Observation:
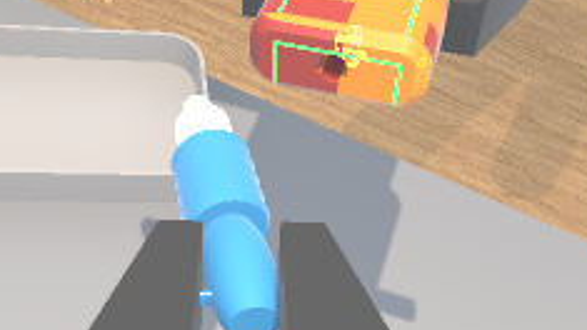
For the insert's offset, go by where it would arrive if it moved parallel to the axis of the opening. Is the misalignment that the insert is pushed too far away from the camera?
Yes
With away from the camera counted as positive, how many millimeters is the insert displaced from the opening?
16.5 mm
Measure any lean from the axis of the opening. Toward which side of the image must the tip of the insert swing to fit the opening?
Right
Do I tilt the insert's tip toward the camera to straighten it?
Yes.
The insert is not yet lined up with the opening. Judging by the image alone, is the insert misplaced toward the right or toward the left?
Toward the left
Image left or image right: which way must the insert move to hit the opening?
Image right
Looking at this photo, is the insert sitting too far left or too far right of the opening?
It's sitting too far left.
